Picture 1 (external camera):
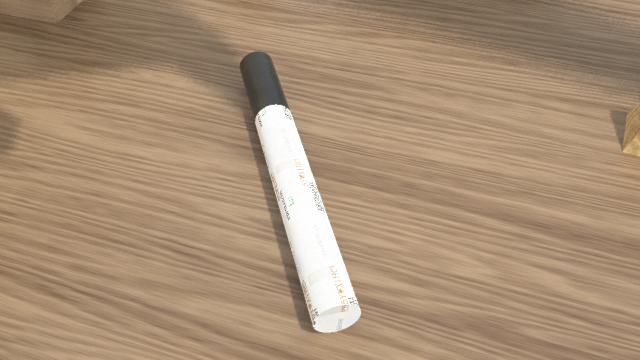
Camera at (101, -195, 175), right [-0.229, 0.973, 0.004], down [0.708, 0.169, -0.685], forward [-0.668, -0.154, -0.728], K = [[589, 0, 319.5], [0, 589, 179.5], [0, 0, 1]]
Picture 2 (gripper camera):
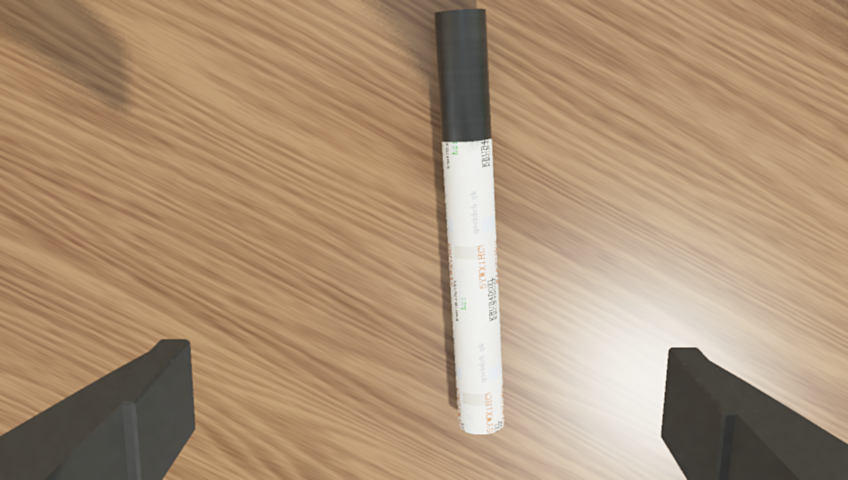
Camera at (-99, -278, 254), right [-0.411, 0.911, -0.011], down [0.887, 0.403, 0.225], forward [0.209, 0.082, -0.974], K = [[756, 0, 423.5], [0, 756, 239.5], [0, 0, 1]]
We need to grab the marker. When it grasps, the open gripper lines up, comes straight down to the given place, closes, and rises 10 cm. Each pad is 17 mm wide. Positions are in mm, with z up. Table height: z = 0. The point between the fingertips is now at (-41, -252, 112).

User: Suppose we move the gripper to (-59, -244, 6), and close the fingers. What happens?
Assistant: It's held firmly, and lifts cleanly.

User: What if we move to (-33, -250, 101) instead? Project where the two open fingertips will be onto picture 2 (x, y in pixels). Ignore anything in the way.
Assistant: (207, 400) and (642, 407)

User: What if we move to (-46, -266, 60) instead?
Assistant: (214, 268) and (570, 273)
